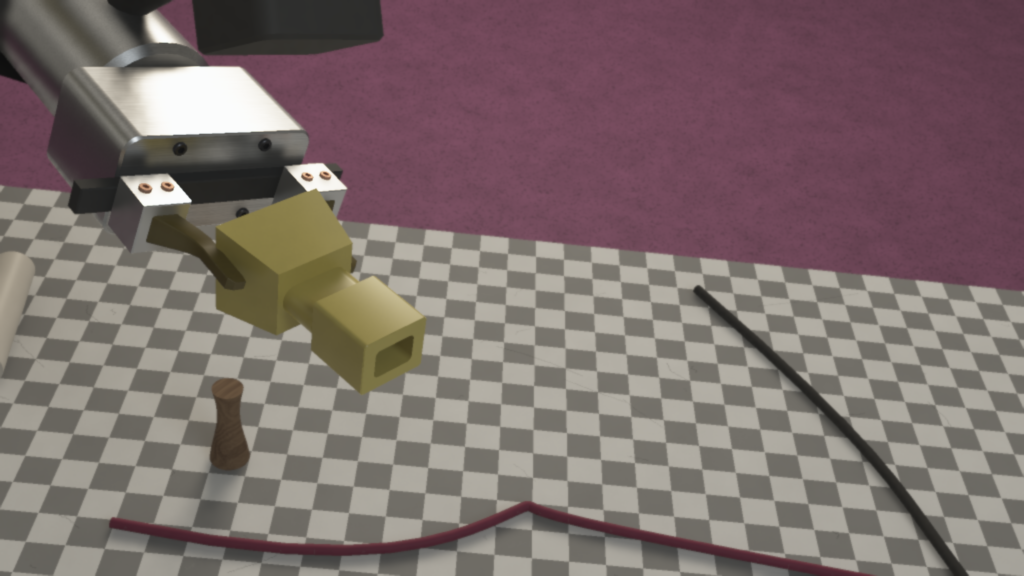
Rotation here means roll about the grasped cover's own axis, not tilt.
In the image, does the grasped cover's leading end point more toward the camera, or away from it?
toward
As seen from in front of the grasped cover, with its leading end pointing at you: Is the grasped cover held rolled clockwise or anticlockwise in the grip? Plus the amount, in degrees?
14° anticlockwise
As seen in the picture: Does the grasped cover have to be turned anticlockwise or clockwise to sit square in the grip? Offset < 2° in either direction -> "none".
clockwise
